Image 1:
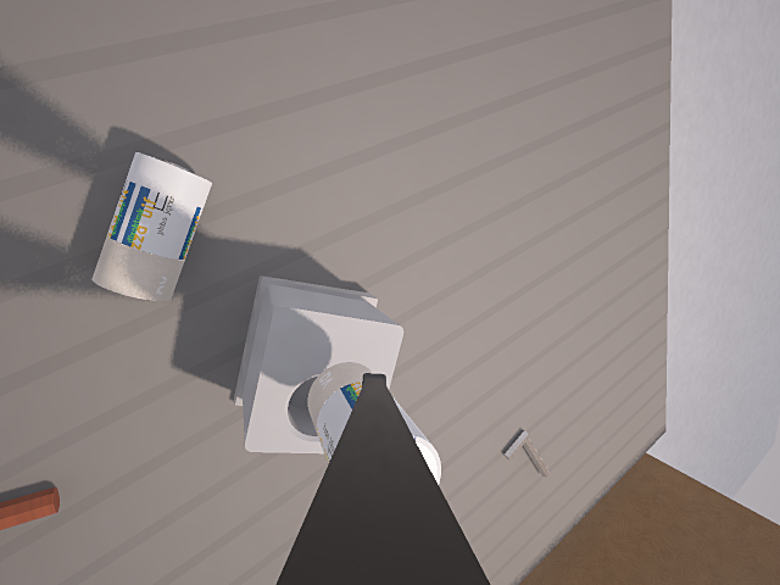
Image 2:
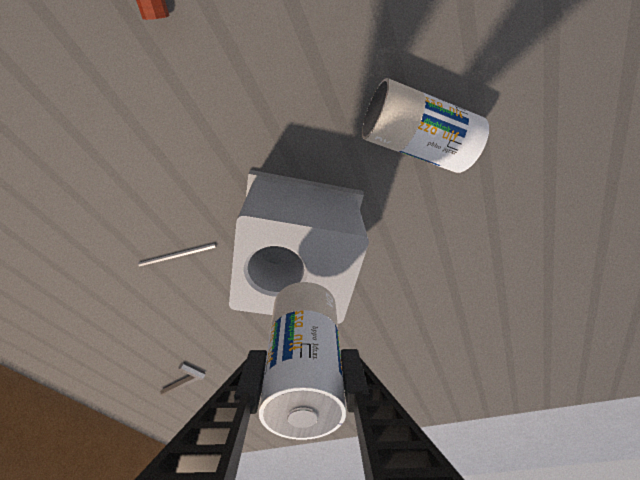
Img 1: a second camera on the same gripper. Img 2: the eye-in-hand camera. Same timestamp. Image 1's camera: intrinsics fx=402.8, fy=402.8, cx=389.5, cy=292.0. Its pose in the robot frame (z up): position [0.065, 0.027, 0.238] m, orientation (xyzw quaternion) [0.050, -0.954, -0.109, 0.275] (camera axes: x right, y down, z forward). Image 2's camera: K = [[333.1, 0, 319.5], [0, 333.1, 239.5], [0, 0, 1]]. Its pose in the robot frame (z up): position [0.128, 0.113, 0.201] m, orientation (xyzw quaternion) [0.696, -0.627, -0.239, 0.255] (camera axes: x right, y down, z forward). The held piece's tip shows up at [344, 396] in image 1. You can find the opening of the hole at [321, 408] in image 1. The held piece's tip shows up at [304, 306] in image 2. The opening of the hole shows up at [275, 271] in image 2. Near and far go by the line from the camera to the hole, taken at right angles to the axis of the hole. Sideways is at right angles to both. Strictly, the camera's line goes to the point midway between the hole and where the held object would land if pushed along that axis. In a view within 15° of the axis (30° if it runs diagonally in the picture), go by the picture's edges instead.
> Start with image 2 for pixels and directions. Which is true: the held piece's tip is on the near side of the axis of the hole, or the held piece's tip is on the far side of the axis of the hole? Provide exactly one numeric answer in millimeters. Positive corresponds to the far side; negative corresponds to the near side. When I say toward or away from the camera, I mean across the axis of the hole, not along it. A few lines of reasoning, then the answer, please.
Image 2: leading end at [304, 306], hole at [275, 271]
Image 1: leading end at [344, 396], hole at [321, 408]
Let g be the gap along the axis, d the offset away from image 2's camera, and s the offset to the right in image 2
s ≈ 17.9 mm
In image 2 it looks 15.9 mm out along the axis: 0.59 g + 0.8 d - 0.06 s = 15.9
In image 1 it looks 10.9 mm across the axis (right is positive): 0.88 d + 0.47 s = 10.9
Solving: g = 24.9 mm, d = 2.8 mm
=> 2.8
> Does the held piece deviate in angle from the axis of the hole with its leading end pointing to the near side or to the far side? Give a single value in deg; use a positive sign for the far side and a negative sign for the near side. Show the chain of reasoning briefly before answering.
Leading end at [304, 306]
50 mm back along its center line: [303, 389]
If it were straight, that would be at [303, 389]
The difference has a component of 0.0 px to the far side
At about 1.57 px/mm, that's 0.0 / 1.57 = 0.0 mm
Its back end leans asin(0.0 / 50) = 0° that way
=> 0
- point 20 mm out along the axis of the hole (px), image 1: [330, 428]
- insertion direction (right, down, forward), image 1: [-0.35, -0.21, 0.91]
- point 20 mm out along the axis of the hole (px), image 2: [272, 293]
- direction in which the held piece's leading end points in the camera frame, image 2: [-0.02, -0.51, 0.86]
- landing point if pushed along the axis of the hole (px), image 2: [305, 278]
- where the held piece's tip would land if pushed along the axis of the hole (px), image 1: [332, 374]
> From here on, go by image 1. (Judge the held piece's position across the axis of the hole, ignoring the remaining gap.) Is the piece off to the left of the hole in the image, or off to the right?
It's off to the right.
